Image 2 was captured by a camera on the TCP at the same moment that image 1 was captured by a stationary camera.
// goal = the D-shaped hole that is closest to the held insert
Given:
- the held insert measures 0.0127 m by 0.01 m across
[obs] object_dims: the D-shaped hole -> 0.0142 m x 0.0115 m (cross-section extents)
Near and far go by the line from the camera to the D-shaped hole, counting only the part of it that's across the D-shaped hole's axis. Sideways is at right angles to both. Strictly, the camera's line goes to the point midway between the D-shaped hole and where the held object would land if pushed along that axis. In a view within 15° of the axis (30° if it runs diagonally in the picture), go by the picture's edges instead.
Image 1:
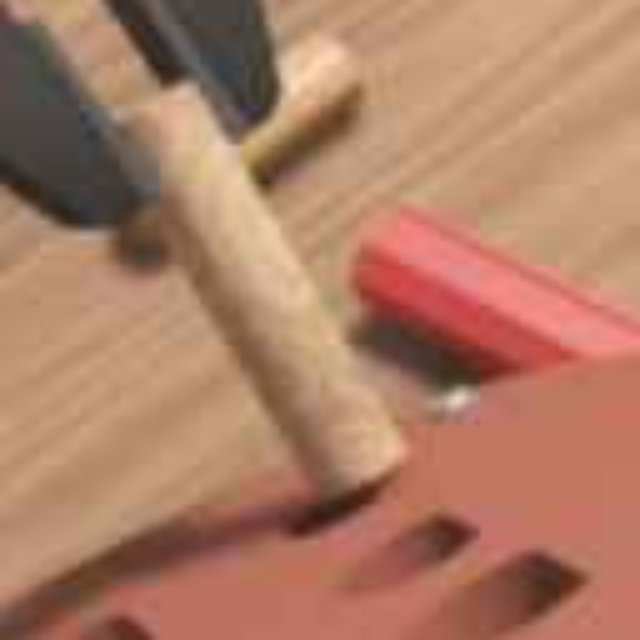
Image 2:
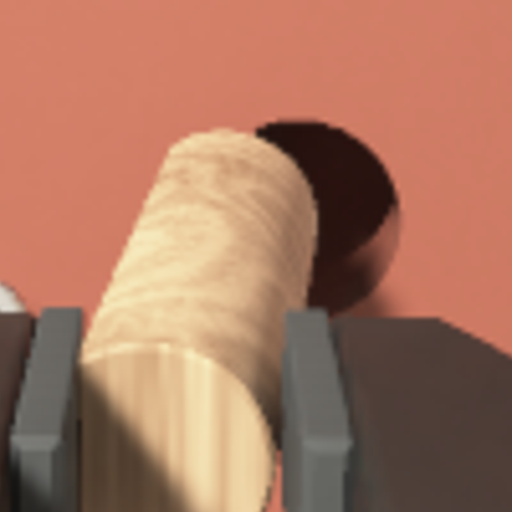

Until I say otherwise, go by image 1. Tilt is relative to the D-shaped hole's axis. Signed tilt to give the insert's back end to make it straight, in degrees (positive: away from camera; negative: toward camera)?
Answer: -4°
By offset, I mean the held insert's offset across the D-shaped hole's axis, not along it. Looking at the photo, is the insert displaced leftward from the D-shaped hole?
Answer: No
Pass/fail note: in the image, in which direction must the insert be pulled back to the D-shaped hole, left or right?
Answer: Left
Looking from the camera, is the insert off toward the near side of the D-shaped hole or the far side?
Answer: Far side
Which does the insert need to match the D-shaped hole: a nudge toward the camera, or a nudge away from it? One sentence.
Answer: It needs a nudge toward the camera.
